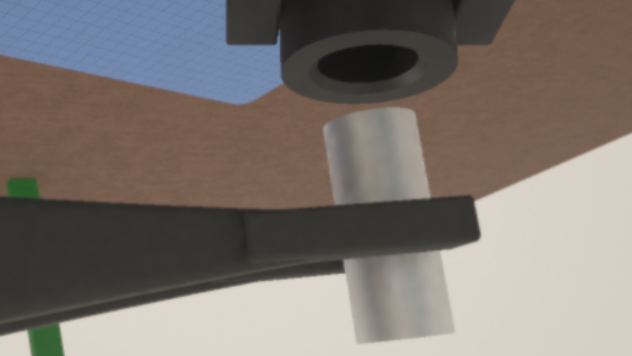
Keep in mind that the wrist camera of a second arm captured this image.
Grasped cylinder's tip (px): (368, 122)
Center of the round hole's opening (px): (367, 71)
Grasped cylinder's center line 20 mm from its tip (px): (386, 229)
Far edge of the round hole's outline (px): (368, 90)
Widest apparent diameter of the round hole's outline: 101 px
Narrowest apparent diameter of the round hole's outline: 41 px
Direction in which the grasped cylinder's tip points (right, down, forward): [-0.11, -0.96, 0.24]
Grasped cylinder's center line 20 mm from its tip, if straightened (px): (375, 228)
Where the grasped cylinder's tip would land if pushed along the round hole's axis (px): (364, 60)
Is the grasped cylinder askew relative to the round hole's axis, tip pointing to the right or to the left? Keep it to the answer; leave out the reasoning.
Left
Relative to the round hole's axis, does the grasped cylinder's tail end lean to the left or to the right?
Right
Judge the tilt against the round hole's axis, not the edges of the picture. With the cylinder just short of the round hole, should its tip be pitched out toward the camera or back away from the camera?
Back away from the camera
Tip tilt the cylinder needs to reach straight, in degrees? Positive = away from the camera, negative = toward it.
+6°
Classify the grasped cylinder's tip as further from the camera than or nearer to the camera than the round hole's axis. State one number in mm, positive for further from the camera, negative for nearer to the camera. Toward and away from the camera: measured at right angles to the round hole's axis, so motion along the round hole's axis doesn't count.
-4.8
